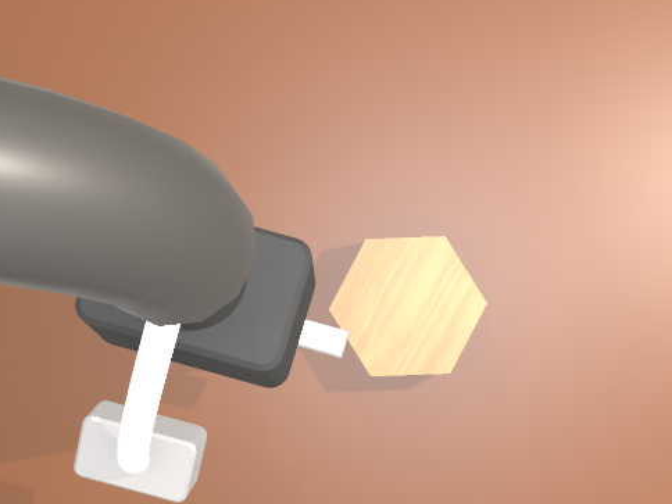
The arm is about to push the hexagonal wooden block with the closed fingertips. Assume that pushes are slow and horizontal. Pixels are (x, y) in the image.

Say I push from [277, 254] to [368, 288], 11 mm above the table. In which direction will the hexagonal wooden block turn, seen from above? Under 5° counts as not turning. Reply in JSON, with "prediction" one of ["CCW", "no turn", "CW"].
{"prediction": "no turn"}
